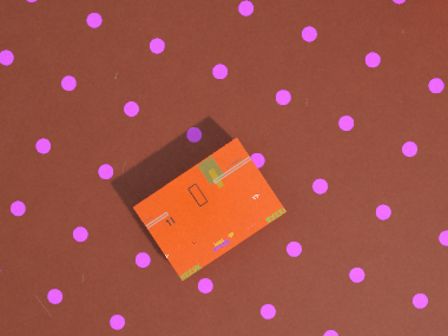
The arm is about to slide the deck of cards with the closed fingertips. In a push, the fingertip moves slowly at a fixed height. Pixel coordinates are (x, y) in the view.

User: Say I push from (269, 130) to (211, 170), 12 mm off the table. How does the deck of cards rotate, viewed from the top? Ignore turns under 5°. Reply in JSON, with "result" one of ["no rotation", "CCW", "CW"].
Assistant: {"result": "CCW"}
